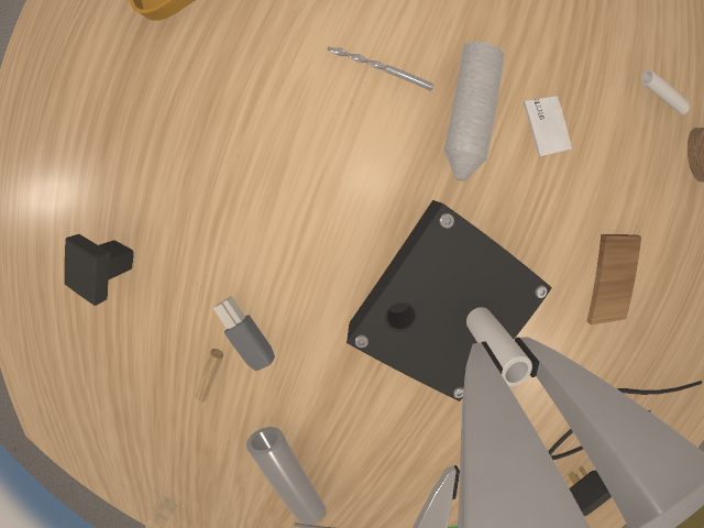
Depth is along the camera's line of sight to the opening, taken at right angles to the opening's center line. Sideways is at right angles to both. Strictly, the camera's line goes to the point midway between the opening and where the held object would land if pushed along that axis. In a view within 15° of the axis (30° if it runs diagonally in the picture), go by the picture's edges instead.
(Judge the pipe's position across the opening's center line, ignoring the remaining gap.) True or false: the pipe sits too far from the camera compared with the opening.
True
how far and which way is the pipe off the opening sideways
33.7 mm right
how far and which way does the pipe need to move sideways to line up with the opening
33.7 mm left
